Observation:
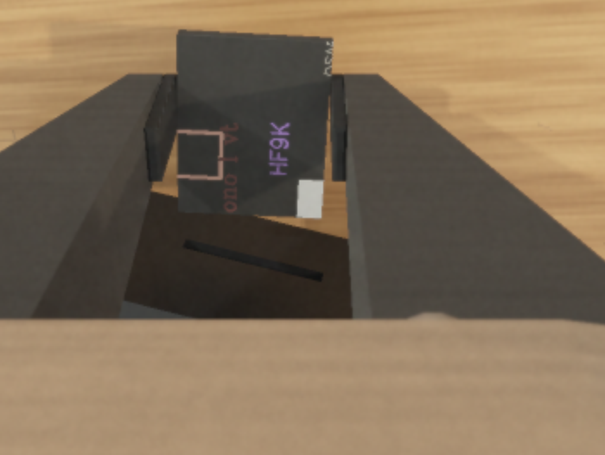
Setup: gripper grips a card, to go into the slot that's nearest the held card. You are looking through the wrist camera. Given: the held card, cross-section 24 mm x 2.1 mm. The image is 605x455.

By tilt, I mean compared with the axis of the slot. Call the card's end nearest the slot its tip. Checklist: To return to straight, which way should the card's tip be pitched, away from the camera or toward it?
The tip should be pitched 2° toward the camera.
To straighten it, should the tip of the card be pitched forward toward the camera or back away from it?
The tip should be pitched forward toward the camera.
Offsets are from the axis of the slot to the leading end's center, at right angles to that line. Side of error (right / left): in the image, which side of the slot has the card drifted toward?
Left
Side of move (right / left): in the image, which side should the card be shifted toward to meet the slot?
Right
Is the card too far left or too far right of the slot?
left
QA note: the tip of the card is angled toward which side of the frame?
Right
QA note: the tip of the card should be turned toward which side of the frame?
Left
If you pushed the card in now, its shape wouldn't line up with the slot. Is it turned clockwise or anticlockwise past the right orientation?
It's turned anticlockwise past it.
